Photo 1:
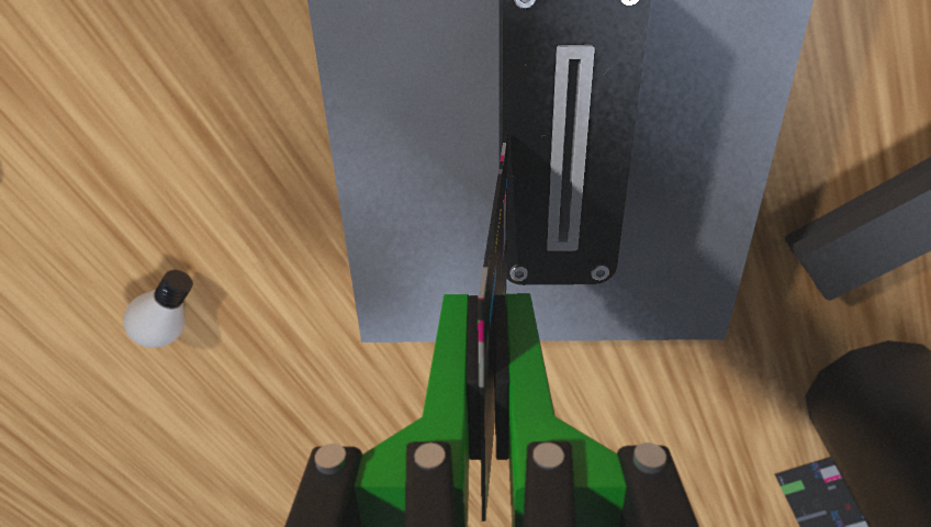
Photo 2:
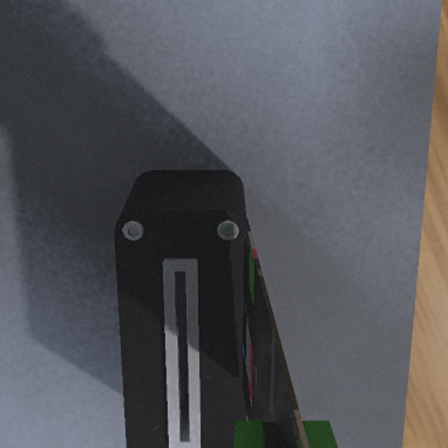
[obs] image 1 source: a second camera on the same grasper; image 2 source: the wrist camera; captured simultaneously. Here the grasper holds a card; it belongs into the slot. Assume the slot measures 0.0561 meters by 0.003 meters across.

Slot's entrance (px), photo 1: (568, 158)
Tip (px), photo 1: (505, 220)
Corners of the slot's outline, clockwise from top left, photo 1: (569, 59), (580, 59), (567, 241), (558, 241)
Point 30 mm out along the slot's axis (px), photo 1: (582, 210)
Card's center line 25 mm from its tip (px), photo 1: (500, 260)
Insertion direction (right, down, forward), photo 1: [0.02, -0.56, 0.83]
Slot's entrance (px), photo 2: (182, 360)
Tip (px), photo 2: (244, 306)
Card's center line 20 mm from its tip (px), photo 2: (253, 348)
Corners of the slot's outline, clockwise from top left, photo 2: (174, 271), (185, 271), (189, 441), (179, 441)
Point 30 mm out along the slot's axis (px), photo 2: (175, 424)
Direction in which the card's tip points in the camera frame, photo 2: [-0.07, -0.38, 0.92]
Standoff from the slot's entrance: 2 mm
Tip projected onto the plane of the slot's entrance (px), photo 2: (244, 302)
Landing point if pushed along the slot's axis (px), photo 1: (505, 216)

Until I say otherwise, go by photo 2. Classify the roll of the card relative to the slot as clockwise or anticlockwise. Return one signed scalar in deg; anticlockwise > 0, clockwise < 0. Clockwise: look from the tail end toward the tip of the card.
0

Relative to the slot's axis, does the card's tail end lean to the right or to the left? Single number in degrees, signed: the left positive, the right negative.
-5

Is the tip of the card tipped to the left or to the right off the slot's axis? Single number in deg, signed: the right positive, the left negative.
-5

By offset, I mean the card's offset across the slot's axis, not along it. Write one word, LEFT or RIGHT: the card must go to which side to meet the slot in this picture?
LEFT

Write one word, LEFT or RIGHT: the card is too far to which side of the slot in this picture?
RIGHT

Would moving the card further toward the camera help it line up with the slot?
No

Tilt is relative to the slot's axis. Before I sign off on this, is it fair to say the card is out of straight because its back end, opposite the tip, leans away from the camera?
Yes

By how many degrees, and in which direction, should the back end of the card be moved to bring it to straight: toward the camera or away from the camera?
5°, toward the camera

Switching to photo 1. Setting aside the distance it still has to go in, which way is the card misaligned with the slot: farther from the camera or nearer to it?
Farther

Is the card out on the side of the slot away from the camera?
Yes

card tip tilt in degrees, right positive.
4

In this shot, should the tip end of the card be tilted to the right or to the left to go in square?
It should be tilted to the left.
